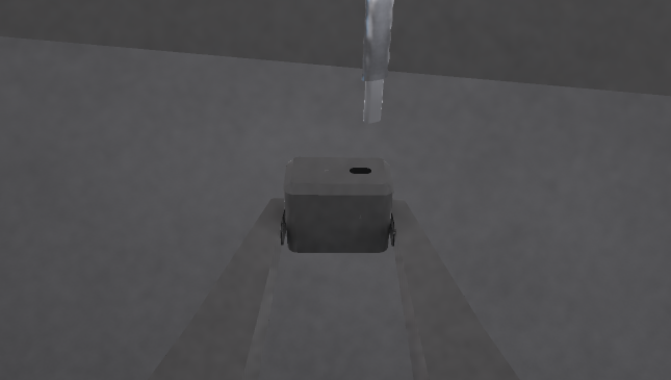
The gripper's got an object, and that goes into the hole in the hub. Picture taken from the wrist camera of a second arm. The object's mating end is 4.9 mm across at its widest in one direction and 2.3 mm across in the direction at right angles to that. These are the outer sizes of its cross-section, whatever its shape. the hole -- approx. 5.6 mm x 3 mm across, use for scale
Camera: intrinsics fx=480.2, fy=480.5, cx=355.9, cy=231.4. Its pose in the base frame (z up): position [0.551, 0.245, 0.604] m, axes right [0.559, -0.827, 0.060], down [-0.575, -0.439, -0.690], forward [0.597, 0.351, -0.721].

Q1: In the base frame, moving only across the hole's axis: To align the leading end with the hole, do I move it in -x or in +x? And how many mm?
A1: 10 mm -x
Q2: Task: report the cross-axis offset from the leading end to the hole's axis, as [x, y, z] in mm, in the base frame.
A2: [-9.9, -3.3, 1.2]
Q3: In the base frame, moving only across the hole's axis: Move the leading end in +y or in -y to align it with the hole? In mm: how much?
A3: 3 mm -y
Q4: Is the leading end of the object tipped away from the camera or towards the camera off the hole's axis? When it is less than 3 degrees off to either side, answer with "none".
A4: none
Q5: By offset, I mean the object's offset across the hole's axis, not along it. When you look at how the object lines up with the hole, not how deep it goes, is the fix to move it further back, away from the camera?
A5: No
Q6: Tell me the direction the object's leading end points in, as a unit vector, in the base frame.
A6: [-0.09, -0.08, -0.99]
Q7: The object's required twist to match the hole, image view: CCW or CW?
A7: CW
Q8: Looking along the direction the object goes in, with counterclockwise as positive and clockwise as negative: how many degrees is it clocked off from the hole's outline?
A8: 29°
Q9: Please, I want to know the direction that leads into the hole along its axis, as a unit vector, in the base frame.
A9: [-0.09, -0.09, -0.99]
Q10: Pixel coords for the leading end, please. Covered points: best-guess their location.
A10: [371, 120]
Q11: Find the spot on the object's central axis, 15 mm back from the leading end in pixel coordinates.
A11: [375, 62]
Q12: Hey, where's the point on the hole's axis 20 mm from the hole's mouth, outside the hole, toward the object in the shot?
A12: [364, 95]
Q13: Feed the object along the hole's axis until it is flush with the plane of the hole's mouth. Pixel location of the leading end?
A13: [370, 150]
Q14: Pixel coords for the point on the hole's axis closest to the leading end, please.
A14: [361, 139]
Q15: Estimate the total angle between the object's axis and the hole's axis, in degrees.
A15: 0
